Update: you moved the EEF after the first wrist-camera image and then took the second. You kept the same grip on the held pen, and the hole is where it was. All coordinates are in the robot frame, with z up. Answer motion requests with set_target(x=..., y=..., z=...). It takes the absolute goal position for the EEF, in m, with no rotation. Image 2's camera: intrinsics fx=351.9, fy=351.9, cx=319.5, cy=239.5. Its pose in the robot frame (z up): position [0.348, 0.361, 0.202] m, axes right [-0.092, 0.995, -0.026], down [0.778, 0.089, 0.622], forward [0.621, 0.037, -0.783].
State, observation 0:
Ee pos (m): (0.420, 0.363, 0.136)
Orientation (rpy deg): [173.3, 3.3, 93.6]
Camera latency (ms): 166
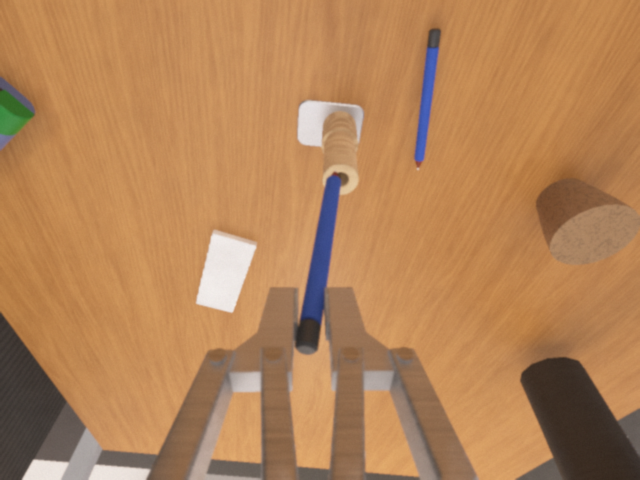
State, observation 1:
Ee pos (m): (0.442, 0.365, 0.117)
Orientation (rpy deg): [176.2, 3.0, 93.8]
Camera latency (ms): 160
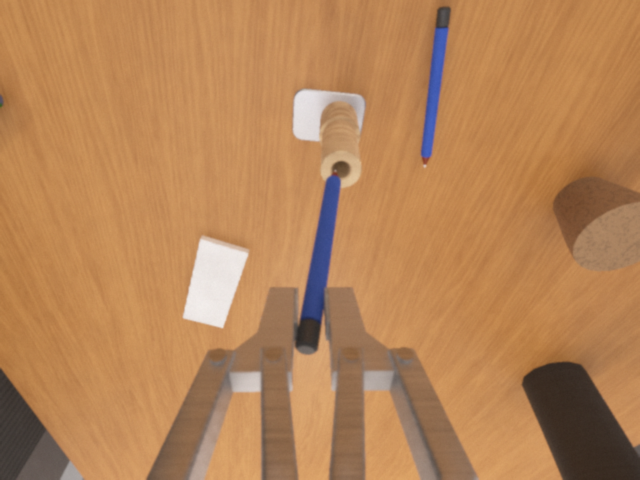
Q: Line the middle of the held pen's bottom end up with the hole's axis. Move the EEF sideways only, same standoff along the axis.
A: set_target(x=0.443, y=0.368, z=0.117)

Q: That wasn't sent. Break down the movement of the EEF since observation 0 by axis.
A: (0.022, 0.002, -0.019)

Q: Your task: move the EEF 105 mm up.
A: set_target(x=0.442, y=0.365, z=0.222)
